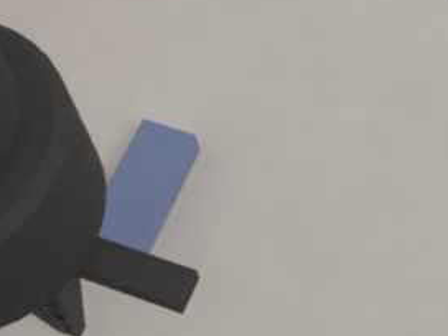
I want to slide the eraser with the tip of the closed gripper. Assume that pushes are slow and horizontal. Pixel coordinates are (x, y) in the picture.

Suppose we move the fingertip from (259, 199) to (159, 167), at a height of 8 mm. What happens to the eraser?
It slides, and turns counterclockwise by about 25° (seen from above).
